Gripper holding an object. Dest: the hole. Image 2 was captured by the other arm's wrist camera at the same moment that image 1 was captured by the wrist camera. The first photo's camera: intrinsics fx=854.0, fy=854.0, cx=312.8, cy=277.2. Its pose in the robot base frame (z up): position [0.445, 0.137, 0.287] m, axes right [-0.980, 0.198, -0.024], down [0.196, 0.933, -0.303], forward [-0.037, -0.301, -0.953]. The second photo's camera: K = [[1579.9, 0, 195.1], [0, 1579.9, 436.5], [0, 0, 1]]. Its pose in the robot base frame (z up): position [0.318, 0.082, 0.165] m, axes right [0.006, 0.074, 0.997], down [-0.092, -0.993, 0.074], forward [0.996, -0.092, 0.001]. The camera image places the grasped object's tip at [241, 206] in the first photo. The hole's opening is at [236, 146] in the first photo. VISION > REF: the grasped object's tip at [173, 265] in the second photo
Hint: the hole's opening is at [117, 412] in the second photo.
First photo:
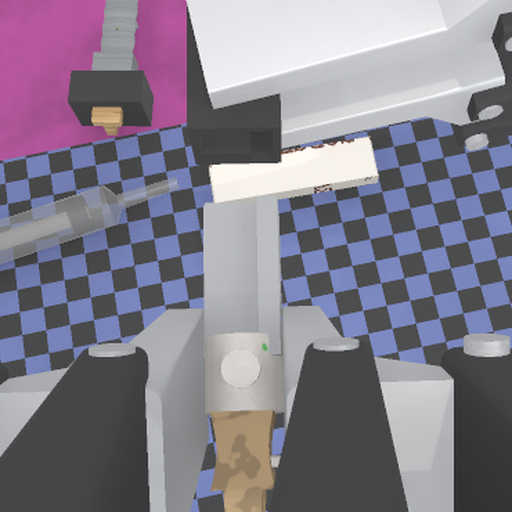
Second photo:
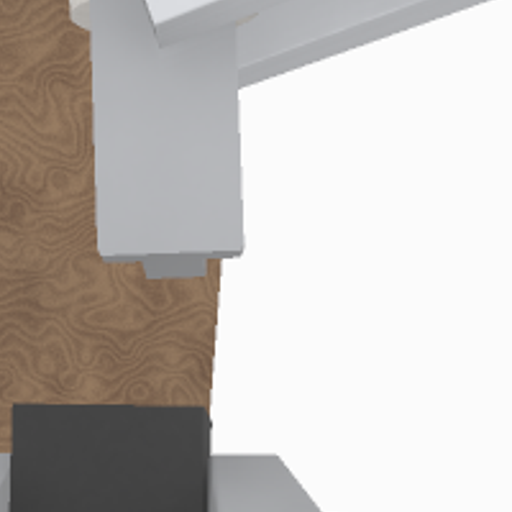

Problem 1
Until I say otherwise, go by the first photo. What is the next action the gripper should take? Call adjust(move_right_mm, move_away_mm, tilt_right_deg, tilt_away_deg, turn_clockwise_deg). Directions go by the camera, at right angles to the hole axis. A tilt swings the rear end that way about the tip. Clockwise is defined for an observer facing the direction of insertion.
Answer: adjust(-0.6, 4.5, 0, -3, 2)

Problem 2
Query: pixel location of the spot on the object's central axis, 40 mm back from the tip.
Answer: [245, 464]

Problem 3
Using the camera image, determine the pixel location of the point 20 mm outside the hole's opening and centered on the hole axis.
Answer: [238, 262]

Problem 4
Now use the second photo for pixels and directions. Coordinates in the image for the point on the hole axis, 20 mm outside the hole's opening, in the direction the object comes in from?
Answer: [122, 173]

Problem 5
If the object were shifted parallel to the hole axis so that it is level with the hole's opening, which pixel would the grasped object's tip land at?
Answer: [170, 412]

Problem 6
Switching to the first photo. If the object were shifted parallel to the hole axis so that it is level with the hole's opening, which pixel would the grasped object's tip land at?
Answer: [240, 135]
